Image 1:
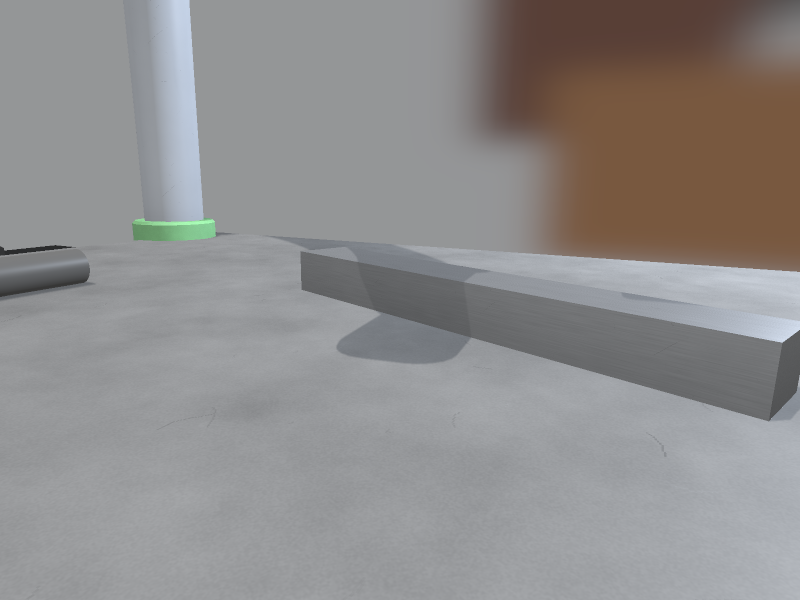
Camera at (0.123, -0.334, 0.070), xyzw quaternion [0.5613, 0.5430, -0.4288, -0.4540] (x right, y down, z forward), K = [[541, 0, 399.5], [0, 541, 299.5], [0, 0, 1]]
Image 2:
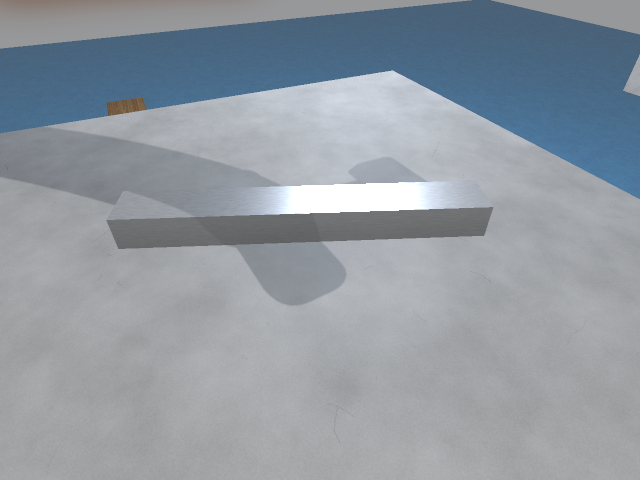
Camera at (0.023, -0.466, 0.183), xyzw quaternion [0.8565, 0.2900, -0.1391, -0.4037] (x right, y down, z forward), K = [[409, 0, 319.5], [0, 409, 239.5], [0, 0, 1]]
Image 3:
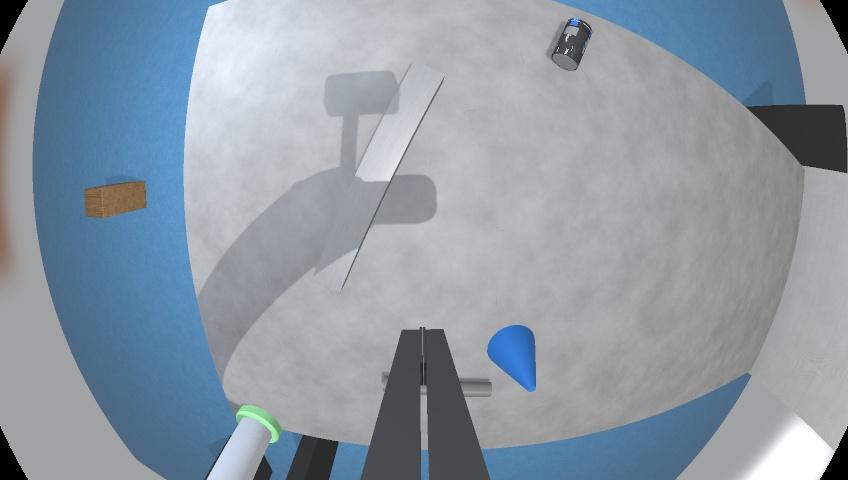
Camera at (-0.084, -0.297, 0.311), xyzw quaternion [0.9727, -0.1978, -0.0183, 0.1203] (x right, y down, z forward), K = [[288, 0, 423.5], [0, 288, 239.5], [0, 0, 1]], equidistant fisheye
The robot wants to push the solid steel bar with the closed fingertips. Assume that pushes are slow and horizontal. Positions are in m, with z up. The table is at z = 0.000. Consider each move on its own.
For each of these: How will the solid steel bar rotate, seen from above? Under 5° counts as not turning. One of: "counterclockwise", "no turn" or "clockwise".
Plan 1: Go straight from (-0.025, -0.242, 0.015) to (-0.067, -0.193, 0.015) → counterclockwise
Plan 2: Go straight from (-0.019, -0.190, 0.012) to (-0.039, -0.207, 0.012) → no turn
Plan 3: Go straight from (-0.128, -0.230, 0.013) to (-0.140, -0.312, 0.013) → no turn
